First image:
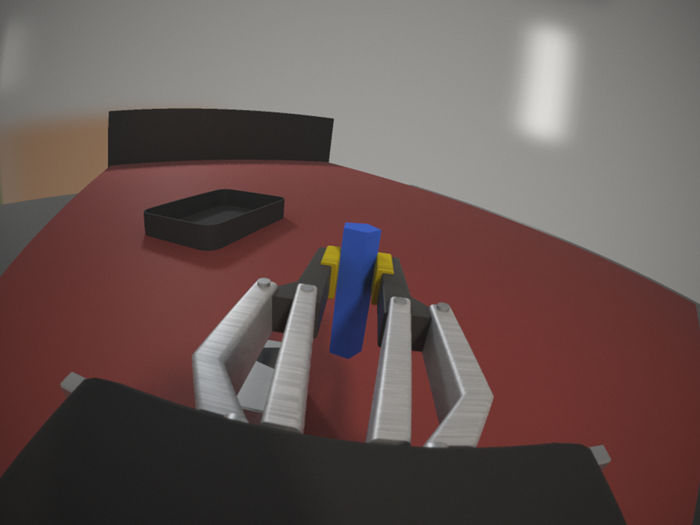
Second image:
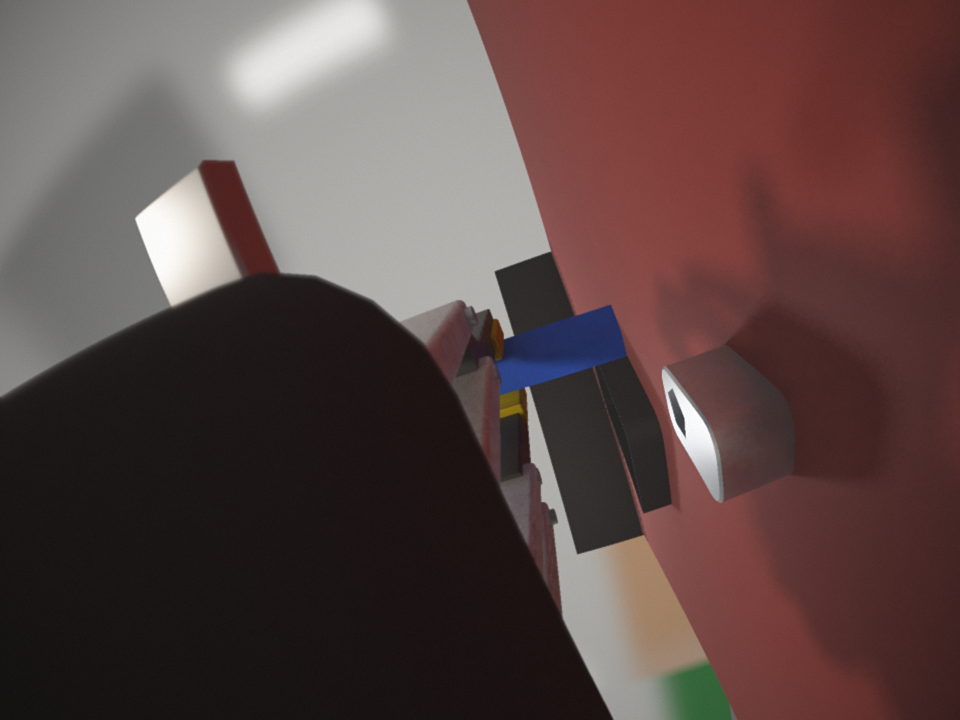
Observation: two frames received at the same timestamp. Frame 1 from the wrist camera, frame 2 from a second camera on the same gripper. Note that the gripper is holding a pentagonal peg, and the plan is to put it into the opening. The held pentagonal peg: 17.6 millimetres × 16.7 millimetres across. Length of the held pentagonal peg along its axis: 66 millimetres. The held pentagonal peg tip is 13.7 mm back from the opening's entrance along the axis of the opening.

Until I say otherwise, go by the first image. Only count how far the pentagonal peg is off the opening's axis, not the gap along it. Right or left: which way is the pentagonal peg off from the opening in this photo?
It's off to the right.
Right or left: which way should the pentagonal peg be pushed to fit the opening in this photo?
It should be pushed to the left.
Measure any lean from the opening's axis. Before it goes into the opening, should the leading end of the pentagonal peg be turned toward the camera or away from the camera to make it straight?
away
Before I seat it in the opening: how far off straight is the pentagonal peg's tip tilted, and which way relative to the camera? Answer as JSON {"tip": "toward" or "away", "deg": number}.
{"tip": "toward", "deg": 2.5}
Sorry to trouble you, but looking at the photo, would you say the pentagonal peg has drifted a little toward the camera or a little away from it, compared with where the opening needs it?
toward
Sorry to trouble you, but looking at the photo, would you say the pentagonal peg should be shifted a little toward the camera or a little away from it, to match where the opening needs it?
away
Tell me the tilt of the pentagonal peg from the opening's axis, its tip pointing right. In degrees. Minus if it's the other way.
-0.4
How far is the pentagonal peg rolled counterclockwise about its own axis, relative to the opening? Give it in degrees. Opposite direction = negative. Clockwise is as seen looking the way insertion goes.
0.0
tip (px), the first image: (344, 348)
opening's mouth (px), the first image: (273, 356)
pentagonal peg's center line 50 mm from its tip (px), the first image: (356, 260)
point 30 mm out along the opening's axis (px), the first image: (273, 311)
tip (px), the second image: (618, 330)
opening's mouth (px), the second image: (677, 412)
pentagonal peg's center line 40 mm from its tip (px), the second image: (505, 365)
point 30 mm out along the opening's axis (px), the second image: (601, 438)
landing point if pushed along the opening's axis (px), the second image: (656, 317)
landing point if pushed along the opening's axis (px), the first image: (341, 368)
